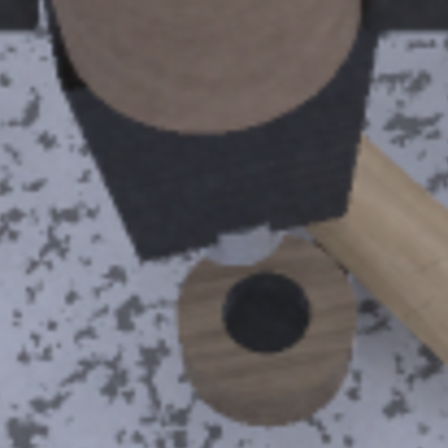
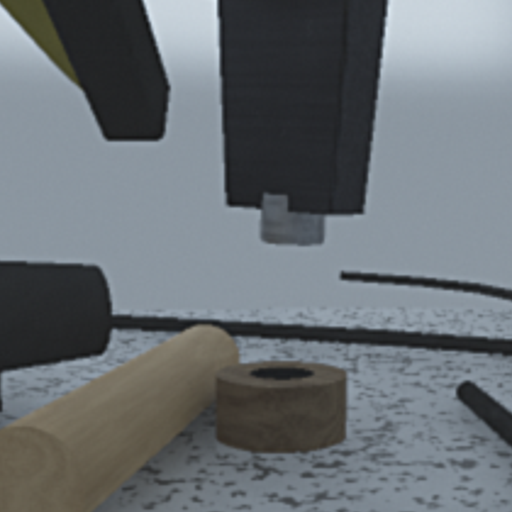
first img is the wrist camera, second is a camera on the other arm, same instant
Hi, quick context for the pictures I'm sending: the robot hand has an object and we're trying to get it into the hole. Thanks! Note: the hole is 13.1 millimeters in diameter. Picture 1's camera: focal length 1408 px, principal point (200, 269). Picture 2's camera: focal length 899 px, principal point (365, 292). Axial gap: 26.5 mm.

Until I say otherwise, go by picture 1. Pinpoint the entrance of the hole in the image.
(266, 312)
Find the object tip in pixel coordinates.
(237, 224)
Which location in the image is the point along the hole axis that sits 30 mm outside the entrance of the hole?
(267, 216)
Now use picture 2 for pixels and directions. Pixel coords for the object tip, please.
(292, 242)
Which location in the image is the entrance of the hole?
(282, 373)
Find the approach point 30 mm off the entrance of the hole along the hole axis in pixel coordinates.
(283, 223)
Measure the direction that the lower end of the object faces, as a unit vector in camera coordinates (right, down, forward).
[-0.05, 0.99, 0.14]
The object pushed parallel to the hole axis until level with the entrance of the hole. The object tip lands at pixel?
(290, 376)
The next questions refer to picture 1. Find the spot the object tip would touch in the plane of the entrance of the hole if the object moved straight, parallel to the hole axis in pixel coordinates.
(240, 308)
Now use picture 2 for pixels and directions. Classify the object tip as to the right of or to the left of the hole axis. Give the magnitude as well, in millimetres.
1.7 mm right
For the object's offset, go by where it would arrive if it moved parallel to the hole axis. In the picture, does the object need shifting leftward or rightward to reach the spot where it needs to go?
It needs shifting leftward.
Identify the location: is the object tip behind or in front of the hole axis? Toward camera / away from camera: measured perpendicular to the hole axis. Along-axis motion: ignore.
In front
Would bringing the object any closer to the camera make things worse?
Yes
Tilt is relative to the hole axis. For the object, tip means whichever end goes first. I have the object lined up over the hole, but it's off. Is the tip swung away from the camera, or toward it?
Away from the camera.
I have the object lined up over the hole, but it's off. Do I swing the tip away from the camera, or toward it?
Toward the camera.
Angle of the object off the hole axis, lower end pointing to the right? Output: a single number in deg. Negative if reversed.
-1
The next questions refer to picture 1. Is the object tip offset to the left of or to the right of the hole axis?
Left
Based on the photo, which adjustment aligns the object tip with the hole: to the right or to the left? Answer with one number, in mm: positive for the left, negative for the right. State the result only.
-3.7
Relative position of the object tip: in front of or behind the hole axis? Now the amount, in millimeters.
0.8 mm behind
